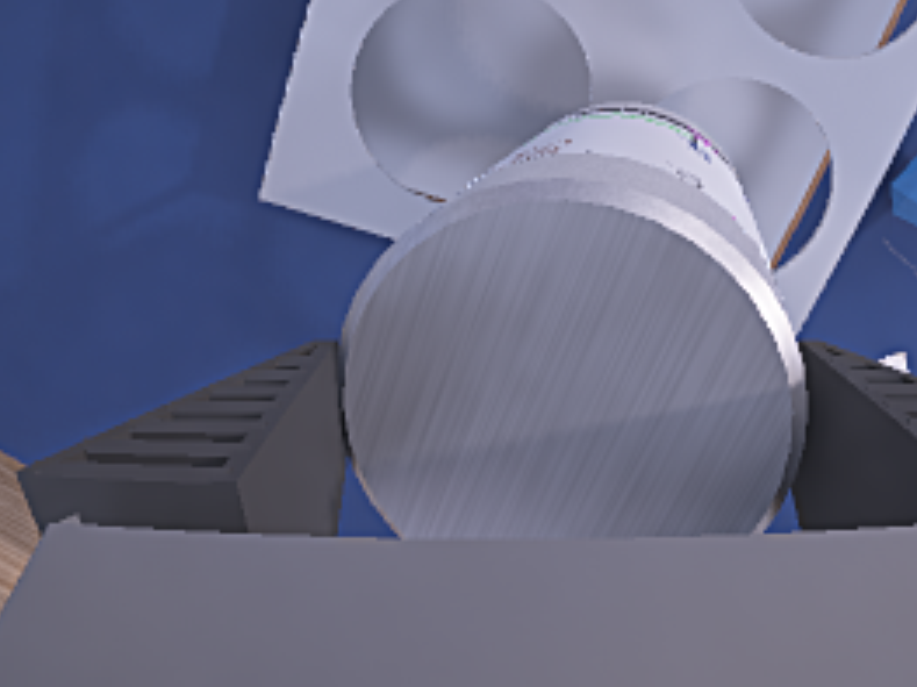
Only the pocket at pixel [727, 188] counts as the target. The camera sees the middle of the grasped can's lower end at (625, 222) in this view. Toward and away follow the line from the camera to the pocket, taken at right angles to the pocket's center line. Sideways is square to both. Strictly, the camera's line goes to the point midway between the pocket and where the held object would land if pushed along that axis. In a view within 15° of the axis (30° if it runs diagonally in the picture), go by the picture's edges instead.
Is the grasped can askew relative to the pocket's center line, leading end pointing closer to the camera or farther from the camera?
farther
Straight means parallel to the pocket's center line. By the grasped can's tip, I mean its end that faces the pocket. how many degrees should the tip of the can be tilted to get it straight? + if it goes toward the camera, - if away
+14°
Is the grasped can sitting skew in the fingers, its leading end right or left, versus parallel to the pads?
right
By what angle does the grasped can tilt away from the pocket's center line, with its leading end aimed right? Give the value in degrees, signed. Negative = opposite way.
5
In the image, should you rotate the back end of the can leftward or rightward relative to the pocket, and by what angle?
Rightward, 5°
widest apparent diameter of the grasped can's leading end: 225 px
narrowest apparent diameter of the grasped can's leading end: 216 px
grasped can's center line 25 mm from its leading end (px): (617, 247)
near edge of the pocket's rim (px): (680, 89)
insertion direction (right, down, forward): [0.00, -0.53, 0.85]
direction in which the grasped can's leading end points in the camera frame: [0.20, -0.36, 0.91]
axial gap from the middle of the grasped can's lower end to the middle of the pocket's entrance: 17.0 mm
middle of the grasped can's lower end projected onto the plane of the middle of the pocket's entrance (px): (617, 197)
